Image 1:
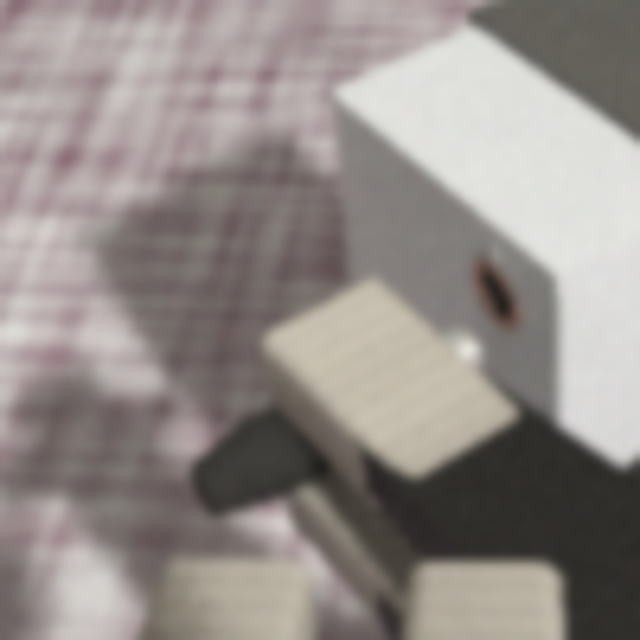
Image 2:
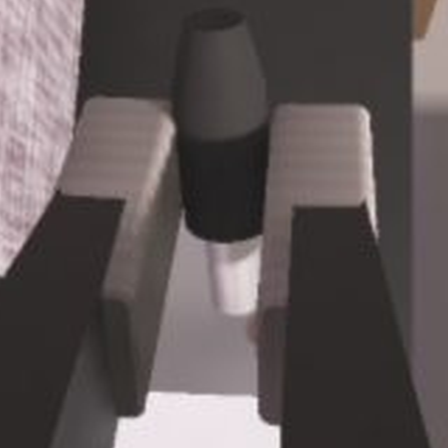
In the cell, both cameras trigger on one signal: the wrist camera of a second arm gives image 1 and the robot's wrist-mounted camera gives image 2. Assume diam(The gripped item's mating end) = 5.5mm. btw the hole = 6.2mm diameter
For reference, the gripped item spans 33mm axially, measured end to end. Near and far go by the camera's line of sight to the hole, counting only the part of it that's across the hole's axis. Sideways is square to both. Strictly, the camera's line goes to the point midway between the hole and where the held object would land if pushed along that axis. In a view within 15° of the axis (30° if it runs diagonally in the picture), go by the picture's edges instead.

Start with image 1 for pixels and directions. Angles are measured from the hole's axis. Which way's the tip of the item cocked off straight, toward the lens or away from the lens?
Toward
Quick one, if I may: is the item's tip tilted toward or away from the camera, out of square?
Toward
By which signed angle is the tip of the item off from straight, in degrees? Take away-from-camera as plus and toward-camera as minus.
-5°
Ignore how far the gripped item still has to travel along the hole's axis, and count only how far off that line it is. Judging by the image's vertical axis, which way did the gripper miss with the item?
Down
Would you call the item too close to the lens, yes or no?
No
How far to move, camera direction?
4 mm toward the camera.
